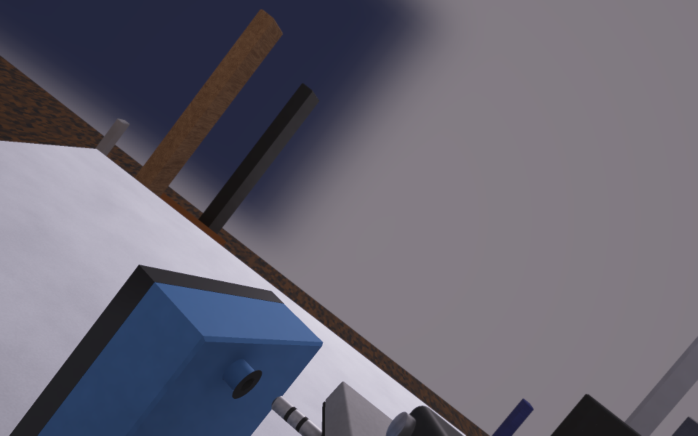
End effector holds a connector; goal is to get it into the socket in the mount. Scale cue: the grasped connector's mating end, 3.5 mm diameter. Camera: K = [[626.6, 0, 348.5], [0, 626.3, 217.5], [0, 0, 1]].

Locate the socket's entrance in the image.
(247, 384)
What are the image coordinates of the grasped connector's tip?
(275, 401)
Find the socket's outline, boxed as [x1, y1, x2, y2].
[240, 377, 253, 390]
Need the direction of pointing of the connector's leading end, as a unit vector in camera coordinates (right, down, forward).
[-0.76, -0.49, 0.42]
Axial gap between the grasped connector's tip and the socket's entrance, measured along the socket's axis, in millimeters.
7.7 mm
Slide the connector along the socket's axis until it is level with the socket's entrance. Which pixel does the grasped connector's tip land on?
(253, 376)
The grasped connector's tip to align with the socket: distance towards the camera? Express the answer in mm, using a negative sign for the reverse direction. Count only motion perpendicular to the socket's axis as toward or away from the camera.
-0.9
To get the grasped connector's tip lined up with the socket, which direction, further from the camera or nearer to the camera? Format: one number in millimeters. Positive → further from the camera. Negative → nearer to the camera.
0.9
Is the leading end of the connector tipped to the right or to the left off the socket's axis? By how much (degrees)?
6 deg left
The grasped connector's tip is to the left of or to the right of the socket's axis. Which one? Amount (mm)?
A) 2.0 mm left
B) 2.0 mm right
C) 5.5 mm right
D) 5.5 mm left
B
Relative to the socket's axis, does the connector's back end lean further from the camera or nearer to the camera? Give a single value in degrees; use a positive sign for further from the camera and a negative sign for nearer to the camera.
-3
